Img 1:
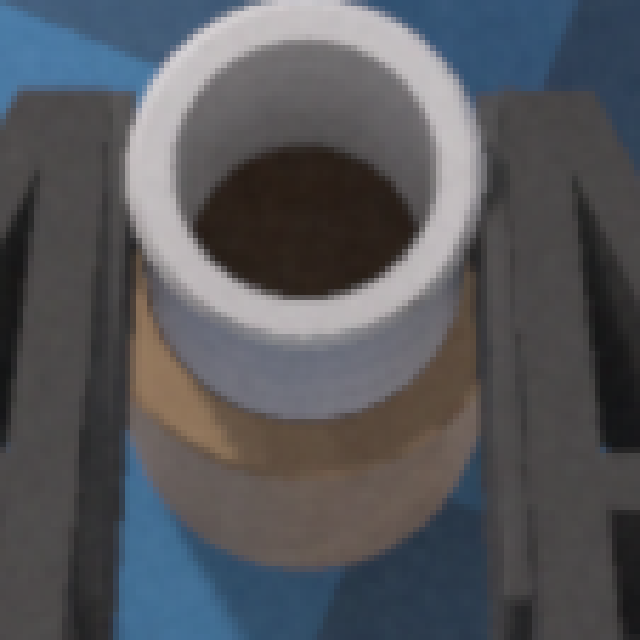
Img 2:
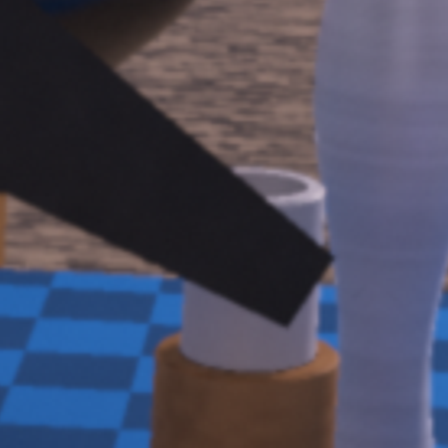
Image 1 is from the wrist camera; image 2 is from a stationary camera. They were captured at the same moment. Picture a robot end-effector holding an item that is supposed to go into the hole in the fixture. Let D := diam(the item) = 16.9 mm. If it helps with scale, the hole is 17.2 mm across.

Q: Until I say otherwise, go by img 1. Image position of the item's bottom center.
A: (305, 260)
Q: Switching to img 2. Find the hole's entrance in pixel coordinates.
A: (247, 351)
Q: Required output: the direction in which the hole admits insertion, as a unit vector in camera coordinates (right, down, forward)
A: [-0.08, 0.98, 0.17]
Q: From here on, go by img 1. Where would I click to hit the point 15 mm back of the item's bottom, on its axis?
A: (305, 198)
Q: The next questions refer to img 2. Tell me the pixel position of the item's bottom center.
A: (248, 350)
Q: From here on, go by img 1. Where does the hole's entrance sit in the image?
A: (303, 261)
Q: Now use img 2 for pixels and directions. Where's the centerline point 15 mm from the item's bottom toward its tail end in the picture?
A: (254, 234)
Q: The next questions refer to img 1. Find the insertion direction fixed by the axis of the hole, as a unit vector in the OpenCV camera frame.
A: [0.00, 0.33, 0.94]
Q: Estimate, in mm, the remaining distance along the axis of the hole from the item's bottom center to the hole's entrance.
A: 0 mm
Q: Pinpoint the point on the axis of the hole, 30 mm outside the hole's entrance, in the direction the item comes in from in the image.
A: (302, 125)
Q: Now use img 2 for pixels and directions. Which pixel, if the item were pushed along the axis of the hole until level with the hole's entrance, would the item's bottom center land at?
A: (248, 351)
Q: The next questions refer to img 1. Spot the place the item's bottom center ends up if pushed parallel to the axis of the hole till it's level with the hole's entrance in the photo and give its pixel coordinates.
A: (305, 261)
